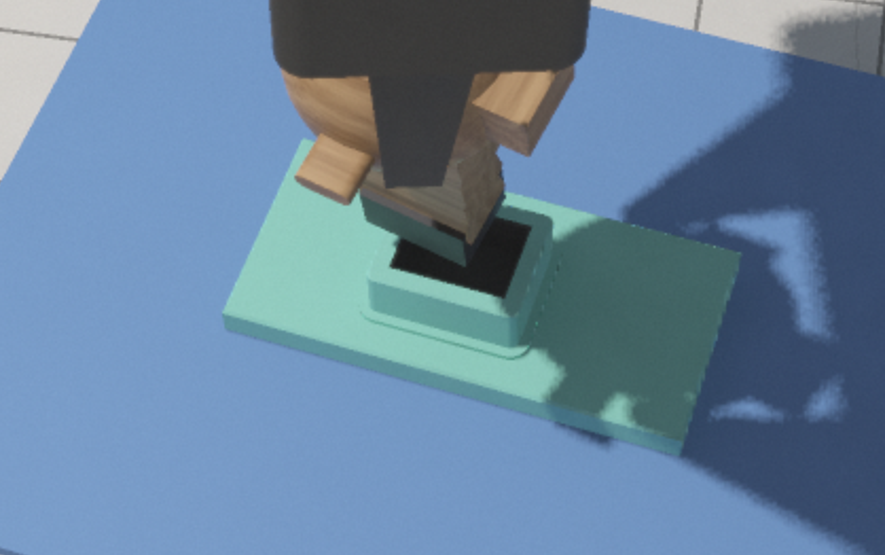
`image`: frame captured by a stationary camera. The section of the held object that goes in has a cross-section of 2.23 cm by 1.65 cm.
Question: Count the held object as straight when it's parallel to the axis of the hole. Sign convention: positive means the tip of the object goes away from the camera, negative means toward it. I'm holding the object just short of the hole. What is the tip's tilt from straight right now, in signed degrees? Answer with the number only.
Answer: 10
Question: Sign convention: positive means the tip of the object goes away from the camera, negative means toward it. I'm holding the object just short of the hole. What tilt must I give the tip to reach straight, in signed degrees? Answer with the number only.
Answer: -10
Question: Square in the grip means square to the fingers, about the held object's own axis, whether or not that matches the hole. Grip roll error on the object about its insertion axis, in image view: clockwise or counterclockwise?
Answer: clockwise
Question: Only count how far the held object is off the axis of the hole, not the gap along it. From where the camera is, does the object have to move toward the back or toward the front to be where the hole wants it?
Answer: front
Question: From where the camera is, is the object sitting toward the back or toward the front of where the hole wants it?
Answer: back
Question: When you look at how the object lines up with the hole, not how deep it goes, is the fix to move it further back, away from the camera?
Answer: No
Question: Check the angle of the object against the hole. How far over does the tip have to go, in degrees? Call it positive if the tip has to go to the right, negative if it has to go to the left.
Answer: -4°
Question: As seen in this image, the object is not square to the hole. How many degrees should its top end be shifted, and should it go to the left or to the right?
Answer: 4 degrees, to the right
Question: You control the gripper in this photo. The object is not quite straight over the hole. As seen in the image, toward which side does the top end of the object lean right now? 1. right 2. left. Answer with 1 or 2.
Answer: 2
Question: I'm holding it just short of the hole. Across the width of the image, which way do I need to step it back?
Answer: To the right.
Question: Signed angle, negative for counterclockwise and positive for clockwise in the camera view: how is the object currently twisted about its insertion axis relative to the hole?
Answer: 10°
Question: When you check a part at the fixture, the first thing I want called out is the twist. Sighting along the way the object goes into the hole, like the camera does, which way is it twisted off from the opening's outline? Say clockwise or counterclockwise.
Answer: clockwise
